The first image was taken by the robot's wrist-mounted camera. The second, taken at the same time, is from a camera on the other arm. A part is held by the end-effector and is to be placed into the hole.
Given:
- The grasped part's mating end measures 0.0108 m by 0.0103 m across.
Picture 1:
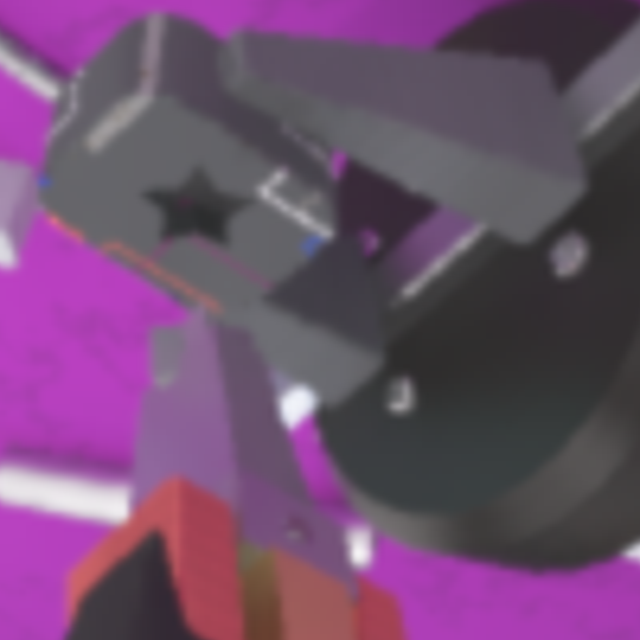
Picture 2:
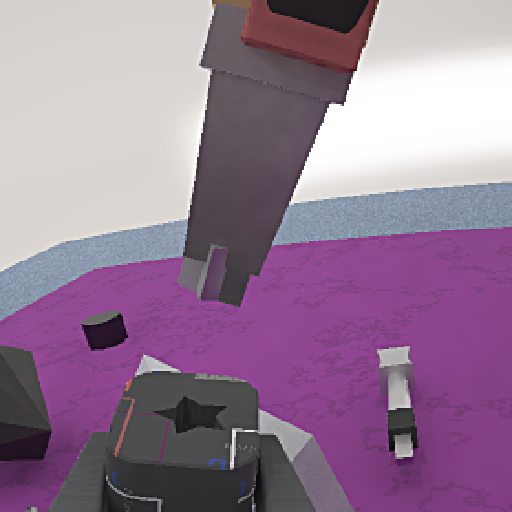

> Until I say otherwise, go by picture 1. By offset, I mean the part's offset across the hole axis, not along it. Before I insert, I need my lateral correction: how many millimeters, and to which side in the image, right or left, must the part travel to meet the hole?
1 mm, left

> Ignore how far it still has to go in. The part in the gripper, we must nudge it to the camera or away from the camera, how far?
Away from the camera, 2 mm.

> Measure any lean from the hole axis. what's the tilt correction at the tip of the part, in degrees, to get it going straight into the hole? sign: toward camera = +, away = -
+10.5°

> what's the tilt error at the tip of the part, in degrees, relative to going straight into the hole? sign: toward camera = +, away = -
-10.5°

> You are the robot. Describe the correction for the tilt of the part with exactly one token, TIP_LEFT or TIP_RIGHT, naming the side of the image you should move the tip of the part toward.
TIP_RIGHT
